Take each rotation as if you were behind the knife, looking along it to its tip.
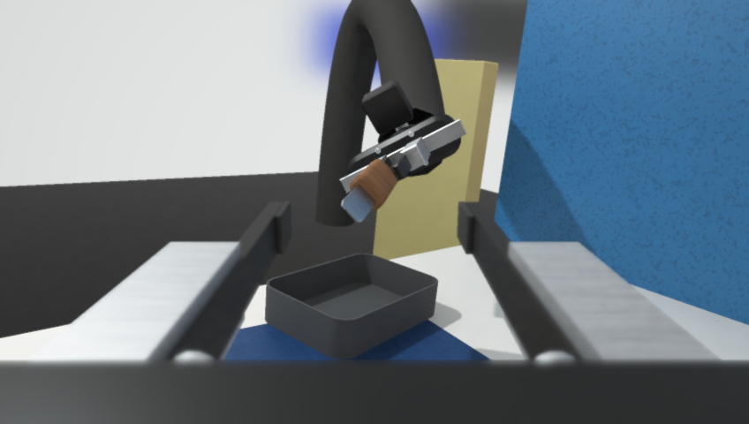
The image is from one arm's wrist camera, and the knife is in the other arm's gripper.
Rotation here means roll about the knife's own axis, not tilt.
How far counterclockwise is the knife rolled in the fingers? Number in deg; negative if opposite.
-17
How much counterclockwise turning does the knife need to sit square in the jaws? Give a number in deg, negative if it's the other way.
+17
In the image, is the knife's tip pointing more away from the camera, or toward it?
toward
